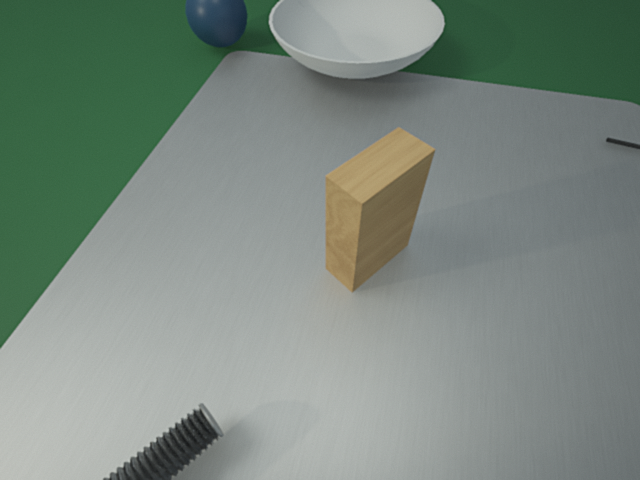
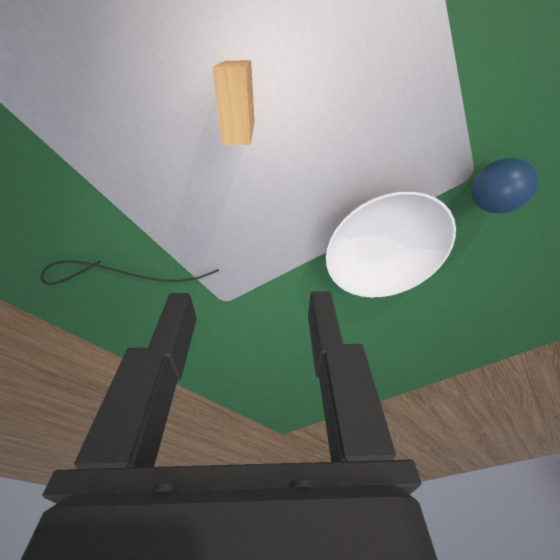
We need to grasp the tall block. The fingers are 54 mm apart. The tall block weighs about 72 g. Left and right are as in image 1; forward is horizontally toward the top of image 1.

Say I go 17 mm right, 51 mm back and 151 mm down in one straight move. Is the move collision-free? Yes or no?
Yes
